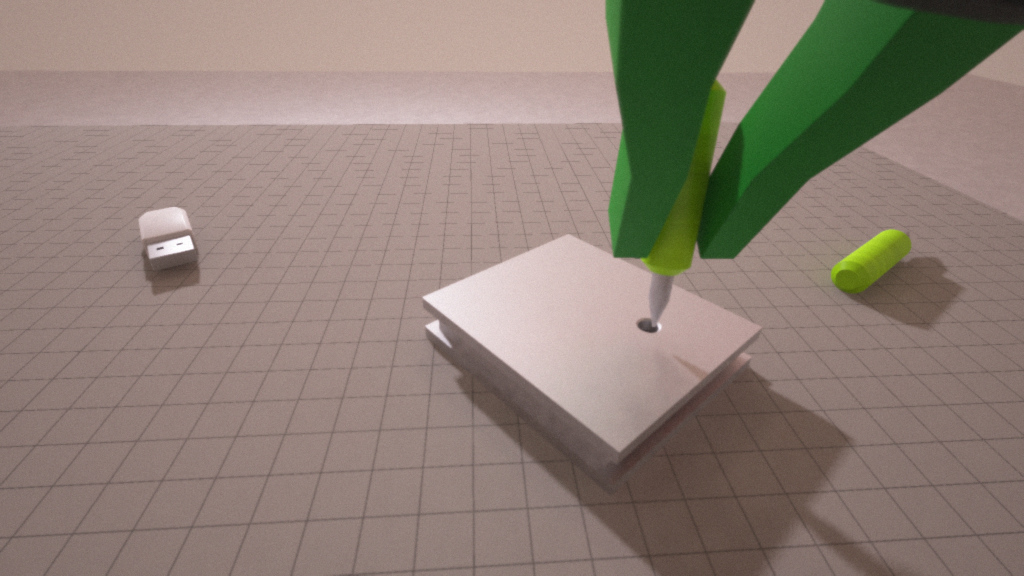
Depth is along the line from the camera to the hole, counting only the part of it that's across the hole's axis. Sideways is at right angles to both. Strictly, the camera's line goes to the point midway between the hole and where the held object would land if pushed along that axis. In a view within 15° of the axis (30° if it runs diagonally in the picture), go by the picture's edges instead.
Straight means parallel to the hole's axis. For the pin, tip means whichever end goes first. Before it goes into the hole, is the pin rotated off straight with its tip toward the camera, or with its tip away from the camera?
It's rotated with its tip toward the camera.
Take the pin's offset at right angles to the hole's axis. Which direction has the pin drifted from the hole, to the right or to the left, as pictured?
It has drifted to the right.
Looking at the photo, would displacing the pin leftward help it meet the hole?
Yes
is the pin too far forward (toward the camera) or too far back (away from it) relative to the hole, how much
too far forward, 5 mm
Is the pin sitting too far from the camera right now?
No
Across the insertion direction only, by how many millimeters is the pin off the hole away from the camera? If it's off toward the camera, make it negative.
-5 mm
